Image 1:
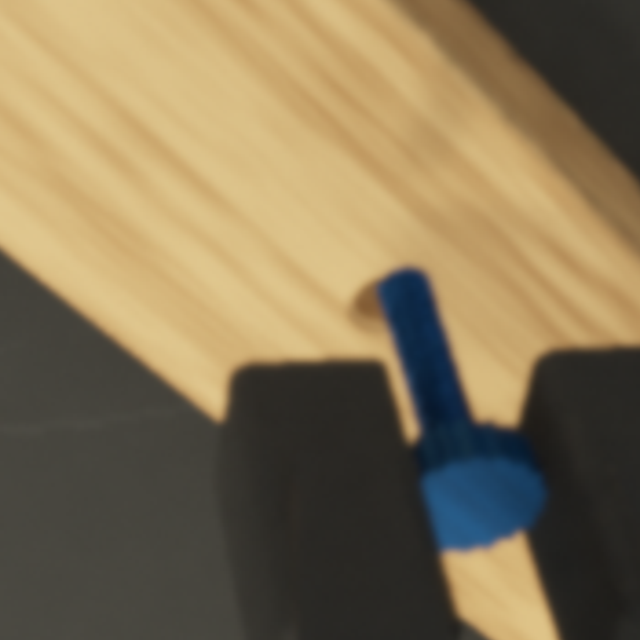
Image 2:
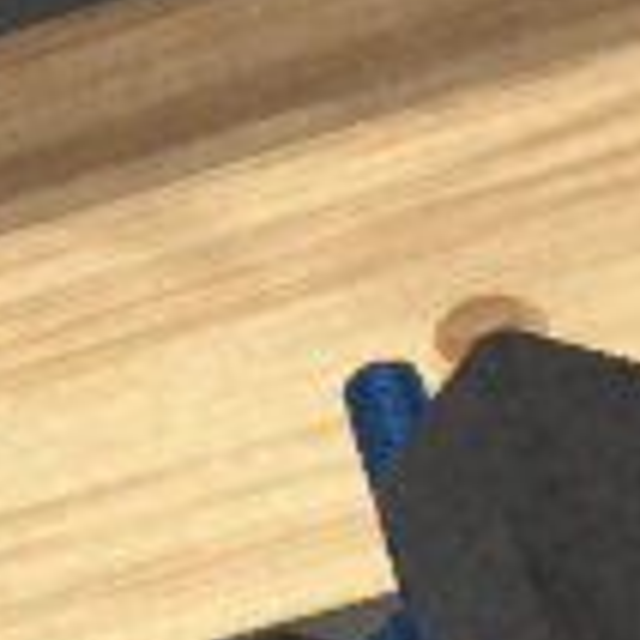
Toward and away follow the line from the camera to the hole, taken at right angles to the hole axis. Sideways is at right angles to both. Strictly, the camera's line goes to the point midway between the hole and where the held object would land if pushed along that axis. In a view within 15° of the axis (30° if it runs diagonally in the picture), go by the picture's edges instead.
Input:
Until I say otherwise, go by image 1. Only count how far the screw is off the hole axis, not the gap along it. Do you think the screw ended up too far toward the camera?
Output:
Yes

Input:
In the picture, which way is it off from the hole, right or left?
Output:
right
